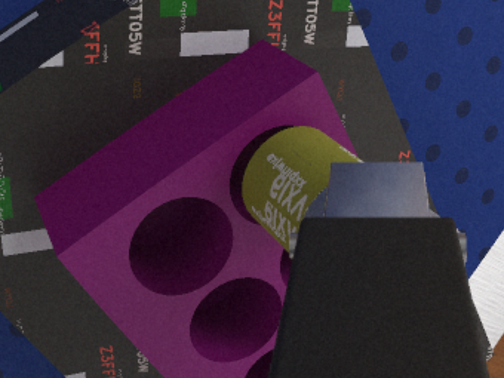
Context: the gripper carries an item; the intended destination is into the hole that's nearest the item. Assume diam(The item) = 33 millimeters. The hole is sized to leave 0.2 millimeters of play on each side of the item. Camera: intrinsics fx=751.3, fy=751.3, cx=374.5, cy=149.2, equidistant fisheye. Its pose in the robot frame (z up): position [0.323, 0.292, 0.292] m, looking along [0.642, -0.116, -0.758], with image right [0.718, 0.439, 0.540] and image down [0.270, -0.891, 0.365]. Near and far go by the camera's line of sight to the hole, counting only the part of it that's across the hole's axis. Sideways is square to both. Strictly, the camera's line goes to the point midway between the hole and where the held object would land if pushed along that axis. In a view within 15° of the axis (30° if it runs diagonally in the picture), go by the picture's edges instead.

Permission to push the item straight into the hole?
Not yet. Swing the item's rear end 5 deg towards the camera, pivoting on its tip. Move the item 0.002 m down in the image. Then push it straight in.
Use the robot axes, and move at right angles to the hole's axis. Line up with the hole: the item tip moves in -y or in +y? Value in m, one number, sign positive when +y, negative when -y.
-0.002
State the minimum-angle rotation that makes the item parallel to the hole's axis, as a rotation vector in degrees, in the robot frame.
[-1, -5, 0]
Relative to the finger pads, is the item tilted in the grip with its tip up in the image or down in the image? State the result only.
up
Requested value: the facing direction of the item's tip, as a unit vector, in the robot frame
[-0.08, 0.02, -1.00]
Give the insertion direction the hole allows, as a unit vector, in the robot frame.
[0.00, 0.00, -1.00]
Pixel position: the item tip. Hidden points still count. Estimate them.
[290, 176]
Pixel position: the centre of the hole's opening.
[279, 176]
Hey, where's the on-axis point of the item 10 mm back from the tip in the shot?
[307, 191]
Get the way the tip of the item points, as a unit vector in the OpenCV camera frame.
[-0.59, -0.40, 0.70]
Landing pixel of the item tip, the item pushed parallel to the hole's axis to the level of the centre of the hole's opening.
[283, 170]
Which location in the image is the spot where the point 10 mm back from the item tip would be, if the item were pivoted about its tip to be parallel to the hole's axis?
[305, 189]
